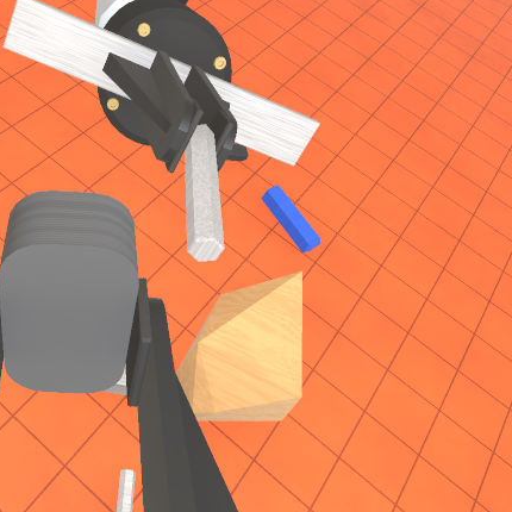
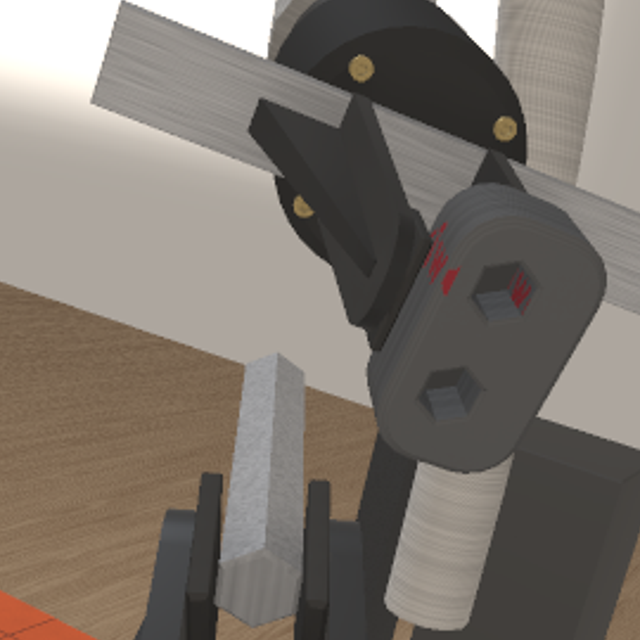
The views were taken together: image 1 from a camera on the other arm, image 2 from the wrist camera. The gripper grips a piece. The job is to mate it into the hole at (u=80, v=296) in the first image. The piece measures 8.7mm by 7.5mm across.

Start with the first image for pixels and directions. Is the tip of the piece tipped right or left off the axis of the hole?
Left
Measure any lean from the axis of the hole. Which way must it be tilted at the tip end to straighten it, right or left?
right
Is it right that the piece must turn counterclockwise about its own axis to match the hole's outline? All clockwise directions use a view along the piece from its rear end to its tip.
No
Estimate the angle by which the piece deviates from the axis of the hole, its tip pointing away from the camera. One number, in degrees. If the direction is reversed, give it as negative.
2
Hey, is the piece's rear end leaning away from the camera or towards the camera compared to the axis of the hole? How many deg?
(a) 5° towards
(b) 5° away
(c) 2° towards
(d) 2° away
c
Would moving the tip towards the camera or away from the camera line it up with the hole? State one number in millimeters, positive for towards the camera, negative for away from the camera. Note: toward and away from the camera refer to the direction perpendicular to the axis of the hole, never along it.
5.1
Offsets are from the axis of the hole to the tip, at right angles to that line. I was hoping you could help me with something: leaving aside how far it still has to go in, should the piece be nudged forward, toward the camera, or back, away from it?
forward
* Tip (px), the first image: x=205, y=251
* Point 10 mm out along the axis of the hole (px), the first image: x=81, y=265
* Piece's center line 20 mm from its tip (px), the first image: x=202, y=198
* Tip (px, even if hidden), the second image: x=273, y=381
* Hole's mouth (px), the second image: x=450, y=396
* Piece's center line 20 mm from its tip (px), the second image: x=268, y=448
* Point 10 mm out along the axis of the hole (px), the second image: x=462, y=430
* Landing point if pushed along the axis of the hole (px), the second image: x=268, y=329
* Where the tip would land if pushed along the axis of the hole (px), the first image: x=216, y=301
